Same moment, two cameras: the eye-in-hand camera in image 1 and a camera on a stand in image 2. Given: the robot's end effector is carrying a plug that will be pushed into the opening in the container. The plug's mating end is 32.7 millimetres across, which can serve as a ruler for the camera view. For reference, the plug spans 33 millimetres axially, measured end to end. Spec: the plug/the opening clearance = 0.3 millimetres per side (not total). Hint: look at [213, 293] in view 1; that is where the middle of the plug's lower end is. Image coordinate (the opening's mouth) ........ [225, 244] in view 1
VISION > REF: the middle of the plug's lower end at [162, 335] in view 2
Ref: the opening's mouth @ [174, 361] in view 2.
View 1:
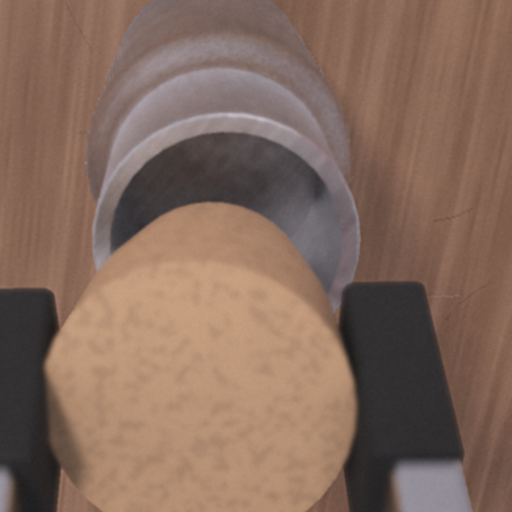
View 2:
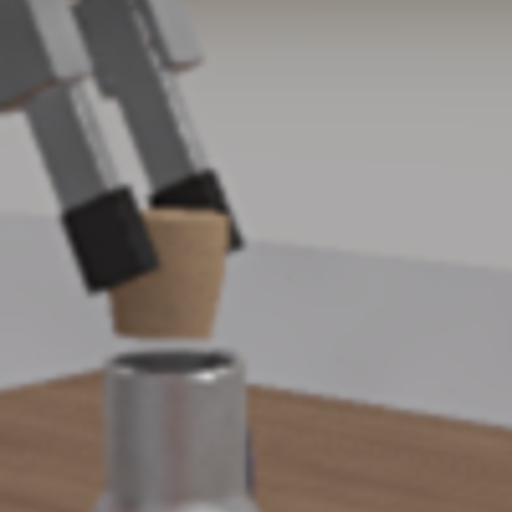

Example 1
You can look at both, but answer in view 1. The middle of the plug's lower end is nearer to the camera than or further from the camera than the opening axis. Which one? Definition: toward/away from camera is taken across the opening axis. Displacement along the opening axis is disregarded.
Further
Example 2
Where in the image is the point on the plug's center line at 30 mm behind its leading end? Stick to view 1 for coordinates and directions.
[198, 395]
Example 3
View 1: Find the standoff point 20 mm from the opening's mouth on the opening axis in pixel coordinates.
[230, 298]
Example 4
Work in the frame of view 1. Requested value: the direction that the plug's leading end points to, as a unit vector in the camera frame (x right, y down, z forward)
[0.09, -0.27, 0.96]
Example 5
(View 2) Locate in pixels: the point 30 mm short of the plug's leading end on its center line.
[165, 225]
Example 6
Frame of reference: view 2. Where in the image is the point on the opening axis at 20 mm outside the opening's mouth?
[173, 288]
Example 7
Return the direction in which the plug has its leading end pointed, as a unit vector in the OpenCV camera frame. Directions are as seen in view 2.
[-0.03, 1.00, -0.01]
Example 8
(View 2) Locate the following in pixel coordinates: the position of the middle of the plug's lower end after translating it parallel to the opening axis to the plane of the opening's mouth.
[162, 358]
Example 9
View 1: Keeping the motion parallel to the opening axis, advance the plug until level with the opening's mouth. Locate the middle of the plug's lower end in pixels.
[212, 276]
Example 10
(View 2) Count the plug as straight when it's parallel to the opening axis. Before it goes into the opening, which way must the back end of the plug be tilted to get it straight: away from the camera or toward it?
The back end must be tilted 4° toward the camera.
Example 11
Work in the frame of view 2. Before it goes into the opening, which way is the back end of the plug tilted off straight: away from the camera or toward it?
The back end is tilted 4° away from the camera.
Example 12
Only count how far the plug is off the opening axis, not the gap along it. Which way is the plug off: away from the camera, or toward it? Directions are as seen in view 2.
away
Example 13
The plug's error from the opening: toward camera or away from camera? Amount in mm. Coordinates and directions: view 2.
Away from camera, 4.3 mm.
